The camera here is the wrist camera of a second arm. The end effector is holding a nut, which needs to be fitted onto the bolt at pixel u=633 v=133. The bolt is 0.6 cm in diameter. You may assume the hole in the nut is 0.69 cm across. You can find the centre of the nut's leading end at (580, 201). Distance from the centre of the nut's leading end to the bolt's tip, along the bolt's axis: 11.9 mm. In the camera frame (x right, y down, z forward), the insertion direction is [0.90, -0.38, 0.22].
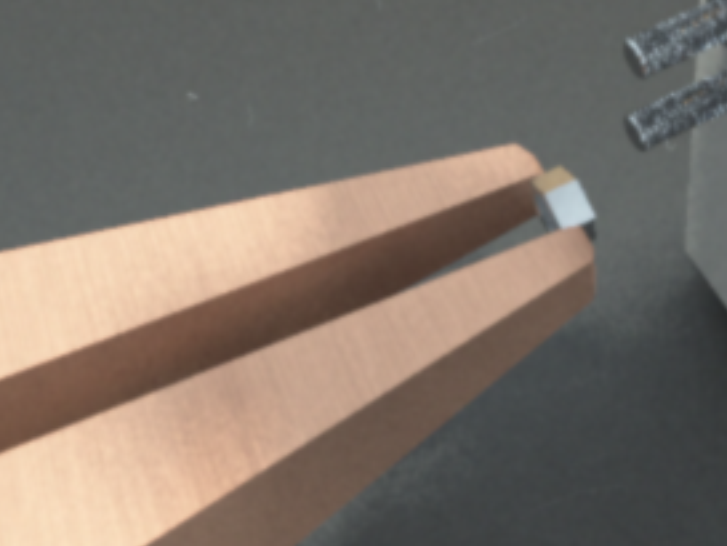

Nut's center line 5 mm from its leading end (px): (548, 216)
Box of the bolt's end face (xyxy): [622, 115, 644, 152]
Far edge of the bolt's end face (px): (627, 136)
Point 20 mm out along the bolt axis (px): (508, 191)
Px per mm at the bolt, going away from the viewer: 2.2
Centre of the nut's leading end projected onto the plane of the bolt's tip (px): (654, 166)
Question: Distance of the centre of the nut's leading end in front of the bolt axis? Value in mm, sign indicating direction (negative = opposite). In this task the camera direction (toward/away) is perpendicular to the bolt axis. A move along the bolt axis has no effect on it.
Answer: 2.2
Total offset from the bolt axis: 5.8 mm
